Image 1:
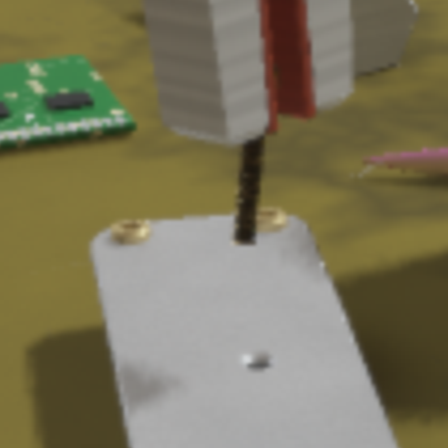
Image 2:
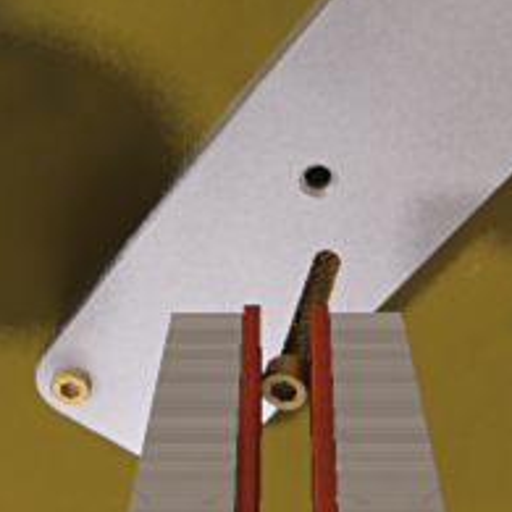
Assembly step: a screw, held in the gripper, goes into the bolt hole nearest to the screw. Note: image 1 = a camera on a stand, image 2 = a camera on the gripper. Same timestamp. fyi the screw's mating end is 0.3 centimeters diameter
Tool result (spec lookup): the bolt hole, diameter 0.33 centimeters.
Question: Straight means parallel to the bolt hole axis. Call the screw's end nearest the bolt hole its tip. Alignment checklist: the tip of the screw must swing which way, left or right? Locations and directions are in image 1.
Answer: right

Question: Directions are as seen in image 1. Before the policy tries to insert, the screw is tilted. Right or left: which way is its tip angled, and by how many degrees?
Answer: Left, 8.0 degrees

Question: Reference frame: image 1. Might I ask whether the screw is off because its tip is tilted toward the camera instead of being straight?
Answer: Yes

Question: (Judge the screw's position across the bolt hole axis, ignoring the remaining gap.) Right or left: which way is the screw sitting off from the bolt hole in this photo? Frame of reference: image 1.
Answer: left

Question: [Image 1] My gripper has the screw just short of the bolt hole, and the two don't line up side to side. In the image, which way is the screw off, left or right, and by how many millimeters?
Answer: Left, 1 mm

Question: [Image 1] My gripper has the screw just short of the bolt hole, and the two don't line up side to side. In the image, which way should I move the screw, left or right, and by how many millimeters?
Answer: Right, 1 mm
